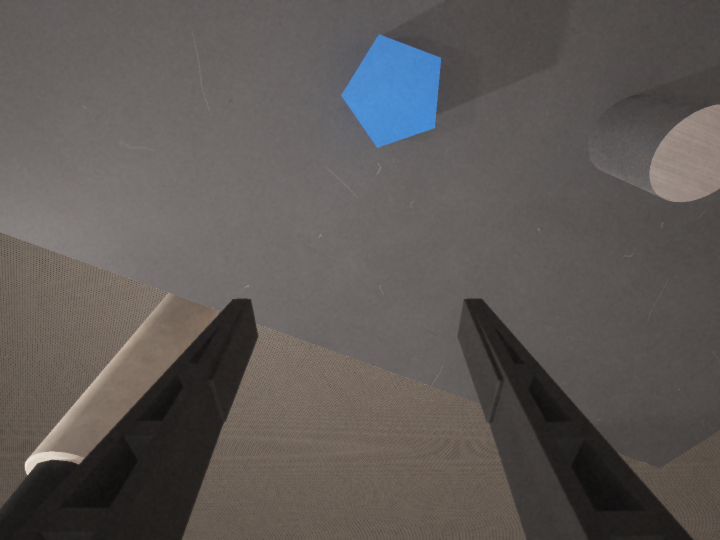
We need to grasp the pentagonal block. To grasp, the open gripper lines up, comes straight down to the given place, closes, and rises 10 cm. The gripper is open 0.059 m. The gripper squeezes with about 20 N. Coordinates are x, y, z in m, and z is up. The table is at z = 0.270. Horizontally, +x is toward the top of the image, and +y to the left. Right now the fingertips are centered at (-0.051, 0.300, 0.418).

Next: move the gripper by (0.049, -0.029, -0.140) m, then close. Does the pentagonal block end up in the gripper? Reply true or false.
false

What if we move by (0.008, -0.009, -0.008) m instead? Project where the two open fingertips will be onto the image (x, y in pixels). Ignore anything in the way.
(289, 280) and (489, 280)

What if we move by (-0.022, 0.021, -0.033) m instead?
(233, 311) and (380, 311)

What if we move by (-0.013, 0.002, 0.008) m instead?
(248, 370) and (454, 370)

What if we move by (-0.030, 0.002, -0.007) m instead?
(268, 374) and (437, 374)

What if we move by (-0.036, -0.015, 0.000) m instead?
(315, 401) and (490, 402)

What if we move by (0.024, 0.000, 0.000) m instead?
(240, 241) and (474, 241)

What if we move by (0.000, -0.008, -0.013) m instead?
(291, 292) and (476, 292)

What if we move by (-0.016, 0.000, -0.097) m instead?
(306, 230) and (414, 230)
